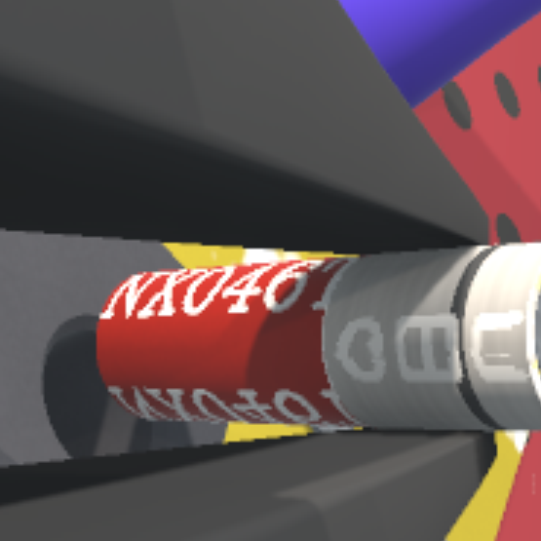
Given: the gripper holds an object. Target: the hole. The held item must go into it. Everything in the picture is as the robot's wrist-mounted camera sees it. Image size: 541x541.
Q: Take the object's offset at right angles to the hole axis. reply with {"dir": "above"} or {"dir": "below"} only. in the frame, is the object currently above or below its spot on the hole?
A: {"dir": "above"}
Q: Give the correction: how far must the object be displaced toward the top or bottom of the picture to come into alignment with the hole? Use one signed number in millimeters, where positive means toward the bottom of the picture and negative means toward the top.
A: +3.4 mm
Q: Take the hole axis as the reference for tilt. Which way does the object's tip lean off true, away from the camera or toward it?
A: Away
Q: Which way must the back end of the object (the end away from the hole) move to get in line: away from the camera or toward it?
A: Away from the camera
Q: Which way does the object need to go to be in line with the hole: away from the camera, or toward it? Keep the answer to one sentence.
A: It needs to go toward the camera.
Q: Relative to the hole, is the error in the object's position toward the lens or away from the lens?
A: Away from the lens
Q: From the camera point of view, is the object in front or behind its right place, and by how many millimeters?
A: Behind, 3.8 mm
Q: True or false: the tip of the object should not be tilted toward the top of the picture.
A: True
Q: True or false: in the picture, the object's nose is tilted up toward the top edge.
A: True
